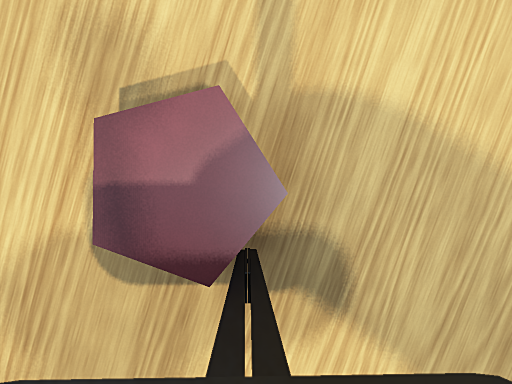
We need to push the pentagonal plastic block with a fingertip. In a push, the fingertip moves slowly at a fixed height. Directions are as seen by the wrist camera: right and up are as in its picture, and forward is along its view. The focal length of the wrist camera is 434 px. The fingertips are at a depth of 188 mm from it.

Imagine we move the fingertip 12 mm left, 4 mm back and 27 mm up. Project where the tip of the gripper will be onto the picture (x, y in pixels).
(219, 201)

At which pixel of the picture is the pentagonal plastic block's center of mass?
(186, 182)

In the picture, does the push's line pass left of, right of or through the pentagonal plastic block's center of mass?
Right of it

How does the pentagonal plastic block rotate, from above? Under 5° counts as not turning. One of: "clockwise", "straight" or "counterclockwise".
counterclockwise

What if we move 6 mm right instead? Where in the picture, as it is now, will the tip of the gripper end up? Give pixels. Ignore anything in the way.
(260, 262)

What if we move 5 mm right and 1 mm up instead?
(258, 260)
